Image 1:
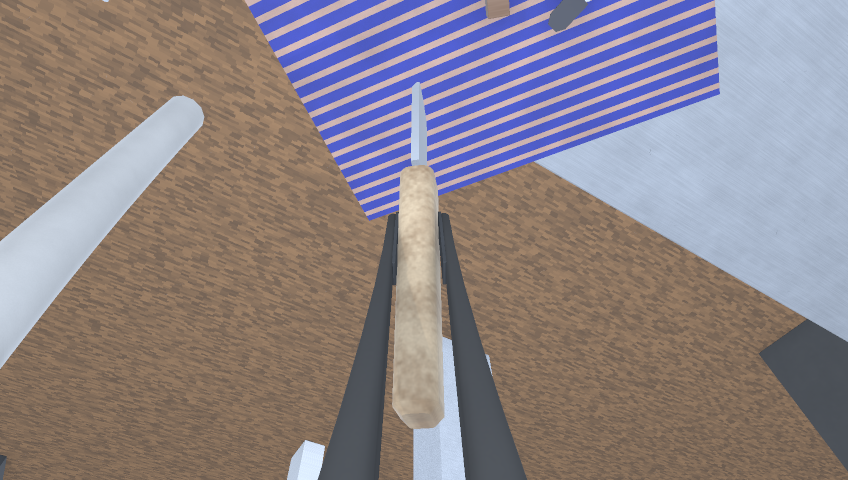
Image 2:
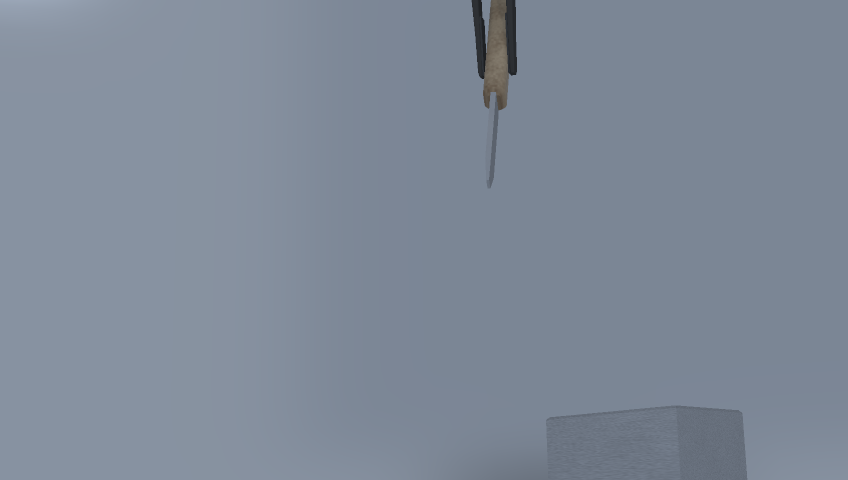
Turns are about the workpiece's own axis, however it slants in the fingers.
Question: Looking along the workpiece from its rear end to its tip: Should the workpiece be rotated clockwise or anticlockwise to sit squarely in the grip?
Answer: Clockwise
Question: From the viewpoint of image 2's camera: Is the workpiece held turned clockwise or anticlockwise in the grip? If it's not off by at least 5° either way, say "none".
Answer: Clockwise
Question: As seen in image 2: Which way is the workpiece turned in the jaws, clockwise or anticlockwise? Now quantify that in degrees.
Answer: 9° clockwise
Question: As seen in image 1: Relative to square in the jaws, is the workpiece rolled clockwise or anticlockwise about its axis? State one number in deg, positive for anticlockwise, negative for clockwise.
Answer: 9
